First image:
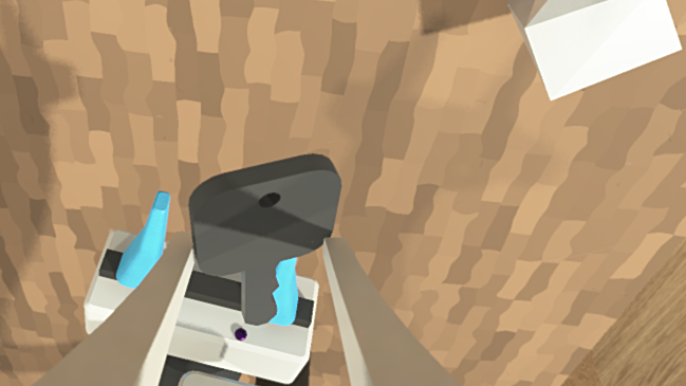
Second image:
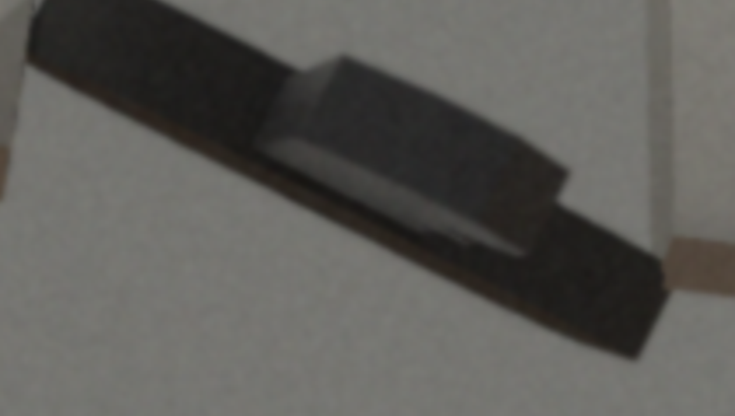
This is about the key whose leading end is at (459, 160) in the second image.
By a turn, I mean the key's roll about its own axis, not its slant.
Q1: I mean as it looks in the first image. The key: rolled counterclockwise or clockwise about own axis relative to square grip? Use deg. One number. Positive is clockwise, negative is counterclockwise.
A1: -19
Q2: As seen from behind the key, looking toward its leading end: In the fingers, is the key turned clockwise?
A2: No
